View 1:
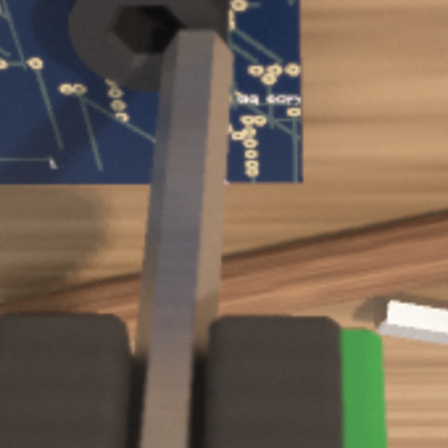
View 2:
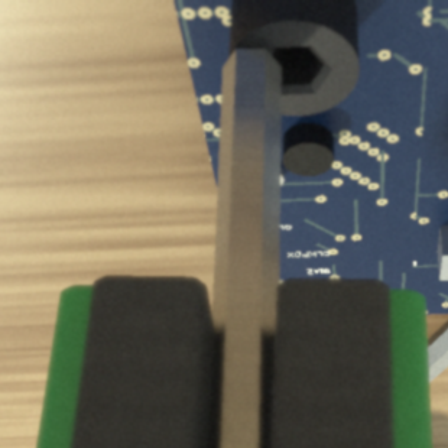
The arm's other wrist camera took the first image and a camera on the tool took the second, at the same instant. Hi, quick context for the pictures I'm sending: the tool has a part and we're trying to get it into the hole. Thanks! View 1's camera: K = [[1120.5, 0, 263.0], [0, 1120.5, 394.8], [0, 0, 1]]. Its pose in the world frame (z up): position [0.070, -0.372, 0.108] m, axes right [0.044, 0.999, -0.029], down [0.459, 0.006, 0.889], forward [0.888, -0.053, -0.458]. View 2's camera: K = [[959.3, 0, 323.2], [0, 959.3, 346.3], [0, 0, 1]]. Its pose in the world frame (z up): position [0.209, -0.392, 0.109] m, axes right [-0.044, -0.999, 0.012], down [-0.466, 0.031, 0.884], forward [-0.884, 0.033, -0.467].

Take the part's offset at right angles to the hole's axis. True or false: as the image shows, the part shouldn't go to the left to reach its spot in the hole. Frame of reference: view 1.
False
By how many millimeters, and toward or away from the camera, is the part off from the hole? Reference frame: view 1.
1 mm away from the camera.
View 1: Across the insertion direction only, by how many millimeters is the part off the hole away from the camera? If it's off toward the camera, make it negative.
+1 mm
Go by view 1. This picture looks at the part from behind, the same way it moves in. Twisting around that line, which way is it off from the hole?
Clockwise.
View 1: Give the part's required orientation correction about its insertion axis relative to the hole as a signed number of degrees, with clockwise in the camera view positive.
-3°
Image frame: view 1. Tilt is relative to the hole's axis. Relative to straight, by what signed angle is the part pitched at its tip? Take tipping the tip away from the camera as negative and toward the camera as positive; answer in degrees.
-2°
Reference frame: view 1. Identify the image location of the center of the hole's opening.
[148, 36]
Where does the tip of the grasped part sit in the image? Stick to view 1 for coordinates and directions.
[198, 50]
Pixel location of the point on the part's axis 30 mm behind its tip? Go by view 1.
[174, 360]
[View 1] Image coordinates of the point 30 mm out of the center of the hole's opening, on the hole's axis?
[115, 355]
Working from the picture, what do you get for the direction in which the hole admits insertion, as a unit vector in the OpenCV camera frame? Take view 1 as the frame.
[0.03, -0.89, 0.46]
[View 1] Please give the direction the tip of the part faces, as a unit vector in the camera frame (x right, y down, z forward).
[0.03, -0.87, 0.49]
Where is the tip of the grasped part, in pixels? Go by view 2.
[252, 64]
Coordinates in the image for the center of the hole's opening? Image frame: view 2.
[294, 71]
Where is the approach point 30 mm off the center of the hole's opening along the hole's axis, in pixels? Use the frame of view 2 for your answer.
[293, 335]
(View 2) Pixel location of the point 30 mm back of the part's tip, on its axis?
[245, 337]
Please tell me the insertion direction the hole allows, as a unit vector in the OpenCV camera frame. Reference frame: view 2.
[-0.01, -0.88, 0.47]
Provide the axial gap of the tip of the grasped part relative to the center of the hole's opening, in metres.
0.000 m
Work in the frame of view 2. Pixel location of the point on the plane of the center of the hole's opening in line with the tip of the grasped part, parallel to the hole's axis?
[252, 62]
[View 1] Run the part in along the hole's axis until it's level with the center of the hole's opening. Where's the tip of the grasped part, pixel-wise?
[198, 48]
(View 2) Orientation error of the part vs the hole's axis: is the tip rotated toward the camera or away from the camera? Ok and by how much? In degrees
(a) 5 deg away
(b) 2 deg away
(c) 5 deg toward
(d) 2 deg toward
d
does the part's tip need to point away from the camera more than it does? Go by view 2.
yes
